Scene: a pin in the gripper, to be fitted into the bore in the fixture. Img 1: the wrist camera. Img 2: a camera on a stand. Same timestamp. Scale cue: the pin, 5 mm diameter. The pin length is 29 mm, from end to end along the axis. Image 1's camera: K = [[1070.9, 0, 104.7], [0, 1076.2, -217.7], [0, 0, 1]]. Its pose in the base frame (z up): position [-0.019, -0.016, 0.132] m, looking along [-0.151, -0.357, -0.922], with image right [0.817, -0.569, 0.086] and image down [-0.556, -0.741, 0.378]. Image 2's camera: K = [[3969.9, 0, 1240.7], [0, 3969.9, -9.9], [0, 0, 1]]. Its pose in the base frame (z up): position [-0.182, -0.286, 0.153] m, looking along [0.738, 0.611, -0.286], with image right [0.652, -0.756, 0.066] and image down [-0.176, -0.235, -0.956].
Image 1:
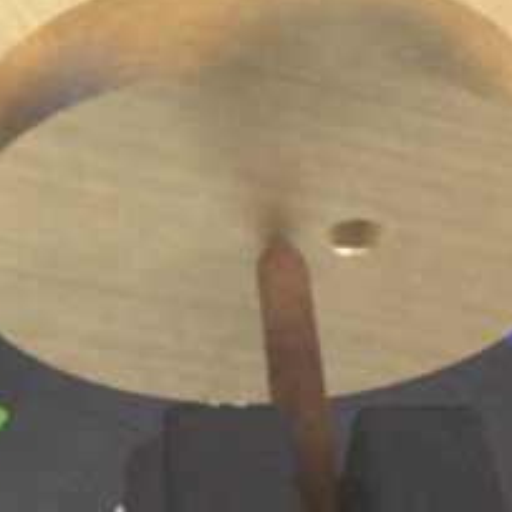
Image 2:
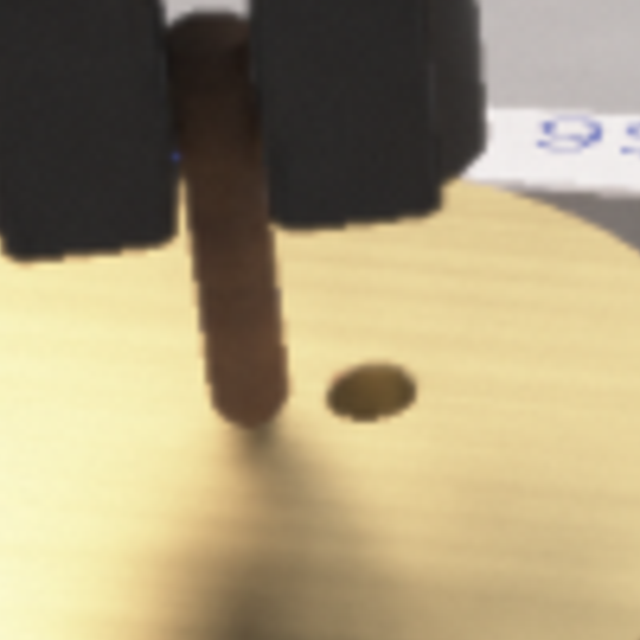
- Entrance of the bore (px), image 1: (355, 237)
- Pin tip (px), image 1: (279, 246)
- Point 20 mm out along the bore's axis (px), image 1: (399, 467)
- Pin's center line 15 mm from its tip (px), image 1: (300, 411)
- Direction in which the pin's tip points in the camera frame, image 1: [0.01, -0.60, 0.80]
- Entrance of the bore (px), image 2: (370, 391)
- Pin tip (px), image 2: (252, 418)
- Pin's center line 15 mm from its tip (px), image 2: (229, 221)
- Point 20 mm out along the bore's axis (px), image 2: (344, 127)
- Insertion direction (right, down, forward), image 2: [-0.04, 0.84, 0.53]
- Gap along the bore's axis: 0.2 mm
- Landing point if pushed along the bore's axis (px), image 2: (253, 420)
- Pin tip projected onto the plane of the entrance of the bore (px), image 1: (278, 244)
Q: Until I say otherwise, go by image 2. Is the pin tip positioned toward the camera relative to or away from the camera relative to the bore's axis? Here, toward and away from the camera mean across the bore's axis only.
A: Toward
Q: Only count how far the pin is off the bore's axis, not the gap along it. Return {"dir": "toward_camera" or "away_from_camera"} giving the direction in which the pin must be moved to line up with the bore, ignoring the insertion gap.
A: {"dir": "away_from_camera"}
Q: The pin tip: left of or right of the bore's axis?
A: Left
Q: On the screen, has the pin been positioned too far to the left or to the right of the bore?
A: It has been positioned too far to the left.
